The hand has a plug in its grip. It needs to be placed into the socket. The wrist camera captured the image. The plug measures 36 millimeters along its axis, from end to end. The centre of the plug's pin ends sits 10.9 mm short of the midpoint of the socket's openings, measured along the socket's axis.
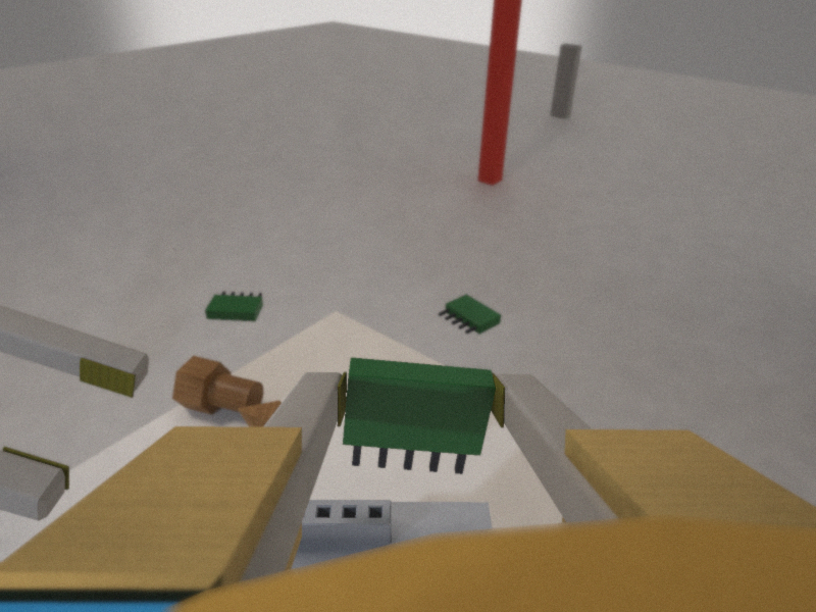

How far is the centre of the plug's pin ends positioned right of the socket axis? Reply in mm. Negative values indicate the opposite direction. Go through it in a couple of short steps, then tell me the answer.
Lower end at (407, 467), socket at (323, 511)
Gap along the axis ≈ 10.9 mm
Pushed straight in, it lands at (406, 490)
Its miss has a component of 83.7 px right
Scale that way ≈ 3.2 px/mm
Offset = 83.7 / 3.2 = 26.2 mm
Answer: 26.2
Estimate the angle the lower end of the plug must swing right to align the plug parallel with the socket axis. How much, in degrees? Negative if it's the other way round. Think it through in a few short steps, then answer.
Lower end at (407, 467)
30 mm back along its center line: (419, 388)
If it were straight, that would be at (409, 393)
The difference has a component of 10.9 px right
At about 3.51 px/mm, that's 10.9 / 3.51 = 3.1 mm
Its tail end leans asin(3.1 / 30) = 6° that way, so its lower end points left
Answer: 6
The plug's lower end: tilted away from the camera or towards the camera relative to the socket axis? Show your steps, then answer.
If it were straight, the plug would be seen about 42° from end-on
It's seen about 47° from end-on
Its tail end leans 47 - 42 = 5° away from the camera, so its lower end points towards the camera
Answer: Towards
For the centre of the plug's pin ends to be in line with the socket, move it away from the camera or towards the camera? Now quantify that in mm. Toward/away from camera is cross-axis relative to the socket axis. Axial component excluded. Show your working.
Lower end at (407, 467), socket at (323, 511)
Gap along the axis ≈ 10.9 mm
Pushed straight in, it lands at (406, 490)
Its miss has a component of 16.2 px away from the camera
Scale that way ≈ 2.61 px/mm
Offset = 16.2 / 2.61 = 6.2 mm
Answer: Towards, 6.2 mm
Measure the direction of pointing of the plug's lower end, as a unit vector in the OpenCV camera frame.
[-0.12, 0.88, 0.47]
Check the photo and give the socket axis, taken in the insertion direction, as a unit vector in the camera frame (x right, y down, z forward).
[-0.02, 0.84, 0.55]
